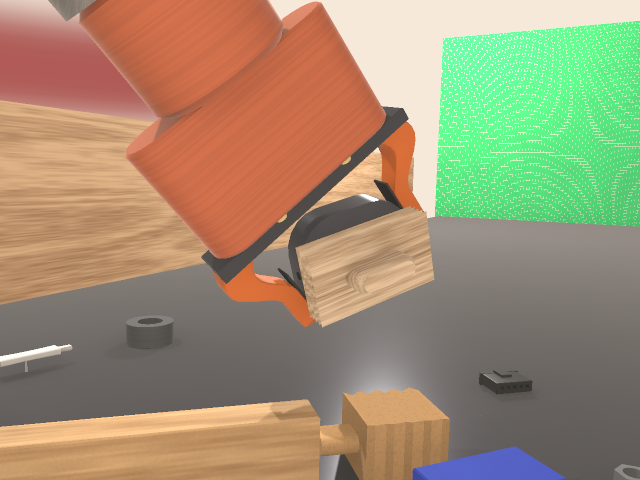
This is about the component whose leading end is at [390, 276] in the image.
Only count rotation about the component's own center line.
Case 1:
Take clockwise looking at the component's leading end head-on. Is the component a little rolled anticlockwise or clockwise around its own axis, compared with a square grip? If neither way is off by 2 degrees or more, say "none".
clockwise
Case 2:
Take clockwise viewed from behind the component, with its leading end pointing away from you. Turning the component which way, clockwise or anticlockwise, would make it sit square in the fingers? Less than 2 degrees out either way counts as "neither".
clockwise
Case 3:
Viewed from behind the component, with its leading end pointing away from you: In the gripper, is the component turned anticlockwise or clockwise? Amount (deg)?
anticlockwise, 25 degrees
